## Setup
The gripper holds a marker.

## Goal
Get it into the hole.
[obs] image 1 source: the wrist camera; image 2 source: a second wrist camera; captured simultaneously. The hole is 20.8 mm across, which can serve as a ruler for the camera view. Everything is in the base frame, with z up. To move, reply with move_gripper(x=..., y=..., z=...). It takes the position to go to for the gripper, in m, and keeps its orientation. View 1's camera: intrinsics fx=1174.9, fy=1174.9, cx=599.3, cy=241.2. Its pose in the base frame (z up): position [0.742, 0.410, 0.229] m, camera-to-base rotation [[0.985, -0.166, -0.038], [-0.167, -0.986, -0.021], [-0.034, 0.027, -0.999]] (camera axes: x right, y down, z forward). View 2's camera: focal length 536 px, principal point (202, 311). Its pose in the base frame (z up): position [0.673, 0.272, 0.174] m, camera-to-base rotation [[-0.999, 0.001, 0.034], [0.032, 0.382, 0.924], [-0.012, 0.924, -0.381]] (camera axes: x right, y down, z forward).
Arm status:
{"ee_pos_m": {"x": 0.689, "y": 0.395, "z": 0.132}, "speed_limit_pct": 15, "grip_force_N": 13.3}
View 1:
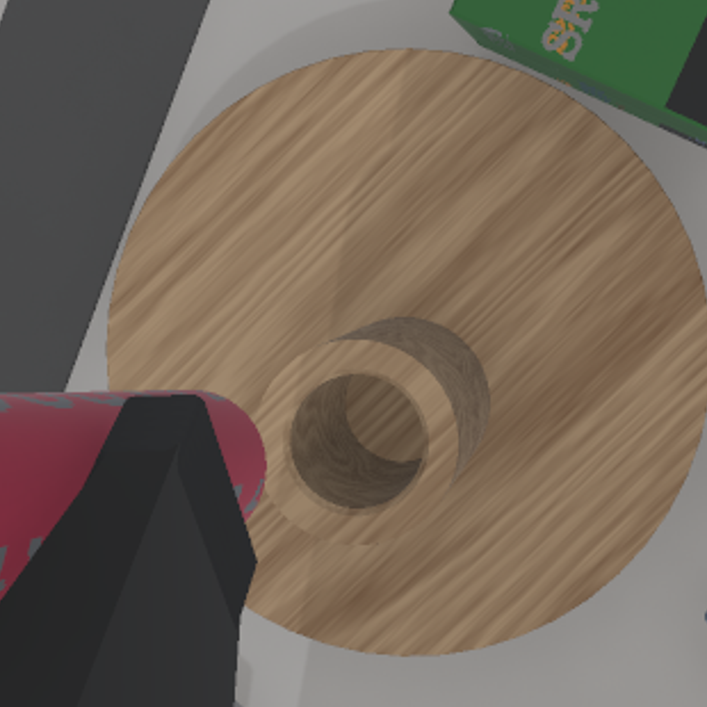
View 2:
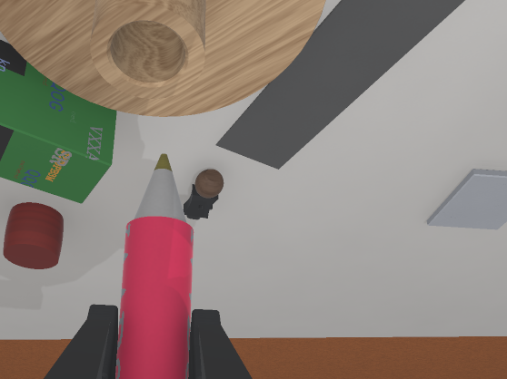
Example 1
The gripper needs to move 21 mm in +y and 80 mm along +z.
move_gripper(x=0.689, y=0.416, z=0.212)

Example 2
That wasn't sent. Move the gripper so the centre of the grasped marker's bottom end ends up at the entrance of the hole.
move_gripper(x=0.694, y=0.390, z=0.102)
